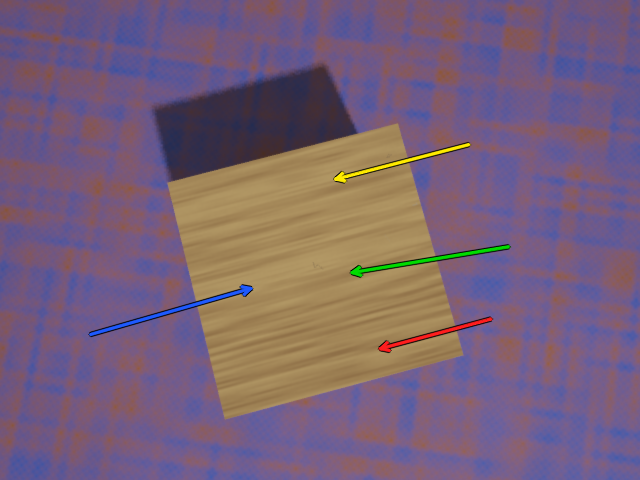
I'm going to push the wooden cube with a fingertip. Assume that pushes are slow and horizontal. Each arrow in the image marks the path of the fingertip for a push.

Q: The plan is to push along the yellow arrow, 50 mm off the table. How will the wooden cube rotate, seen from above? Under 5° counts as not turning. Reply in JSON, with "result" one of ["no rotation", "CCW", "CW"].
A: {"result": "CCW"}

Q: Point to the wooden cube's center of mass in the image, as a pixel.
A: (314, 273)
